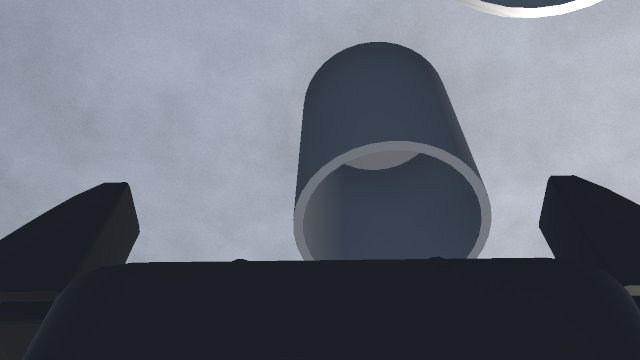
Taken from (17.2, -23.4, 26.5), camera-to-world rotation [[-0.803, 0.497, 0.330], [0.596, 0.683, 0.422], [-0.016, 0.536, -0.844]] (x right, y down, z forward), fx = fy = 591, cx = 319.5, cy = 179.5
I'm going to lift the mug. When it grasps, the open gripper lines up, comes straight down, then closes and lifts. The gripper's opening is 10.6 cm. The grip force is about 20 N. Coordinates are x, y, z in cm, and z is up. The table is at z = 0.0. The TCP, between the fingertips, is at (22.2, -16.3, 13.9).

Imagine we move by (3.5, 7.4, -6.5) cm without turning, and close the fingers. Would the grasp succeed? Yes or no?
Yes
